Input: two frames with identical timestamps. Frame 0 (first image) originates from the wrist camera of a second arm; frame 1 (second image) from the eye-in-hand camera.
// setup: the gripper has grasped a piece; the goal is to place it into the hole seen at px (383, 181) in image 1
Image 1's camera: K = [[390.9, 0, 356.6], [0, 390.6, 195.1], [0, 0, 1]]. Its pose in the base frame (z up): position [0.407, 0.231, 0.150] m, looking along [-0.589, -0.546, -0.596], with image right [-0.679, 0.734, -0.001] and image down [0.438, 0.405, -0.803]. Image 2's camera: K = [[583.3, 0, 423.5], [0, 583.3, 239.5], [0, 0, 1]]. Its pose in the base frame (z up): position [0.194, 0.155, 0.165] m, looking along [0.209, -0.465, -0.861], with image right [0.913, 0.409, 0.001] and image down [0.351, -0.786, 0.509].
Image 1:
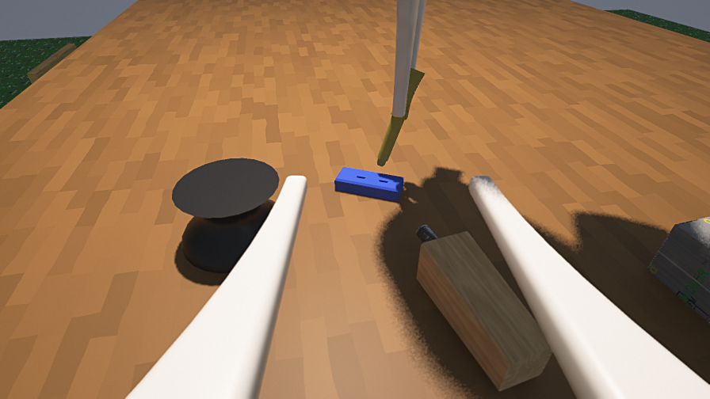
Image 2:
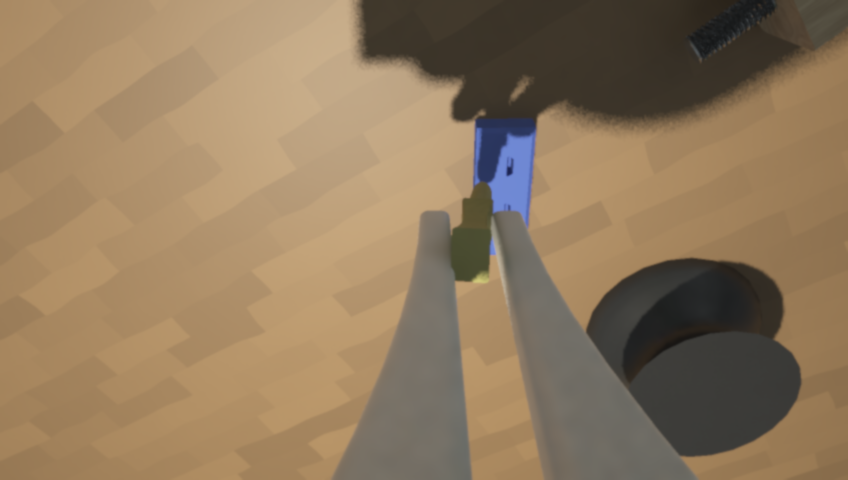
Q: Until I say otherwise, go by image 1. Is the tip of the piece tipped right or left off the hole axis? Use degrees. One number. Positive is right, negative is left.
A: -17

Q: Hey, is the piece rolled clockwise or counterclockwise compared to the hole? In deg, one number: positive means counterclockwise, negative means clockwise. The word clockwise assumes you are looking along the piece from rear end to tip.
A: -1

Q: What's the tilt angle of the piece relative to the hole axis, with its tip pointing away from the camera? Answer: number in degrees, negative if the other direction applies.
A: -4

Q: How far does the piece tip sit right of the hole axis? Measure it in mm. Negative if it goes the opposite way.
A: -2.7

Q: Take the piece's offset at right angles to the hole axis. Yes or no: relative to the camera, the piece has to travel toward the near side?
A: Yes

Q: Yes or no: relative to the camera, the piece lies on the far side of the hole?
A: Yes
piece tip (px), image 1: (379, 165)
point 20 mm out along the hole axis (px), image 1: (384, 154)
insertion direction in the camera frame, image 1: [0.00, 0.80, 0.60]
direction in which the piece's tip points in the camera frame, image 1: [-0.29, 0.79, 0.54]
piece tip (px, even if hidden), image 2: (482, 191)
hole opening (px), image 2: (510, 166)
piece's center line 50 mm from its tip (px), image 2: (474, 236)
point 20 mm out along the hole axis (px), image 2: (519, 197)
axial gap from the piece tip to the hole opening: 5.9 mm
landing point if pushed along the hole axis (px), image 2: (480, 182)
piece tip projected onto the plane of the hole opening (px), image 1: (379, 173)
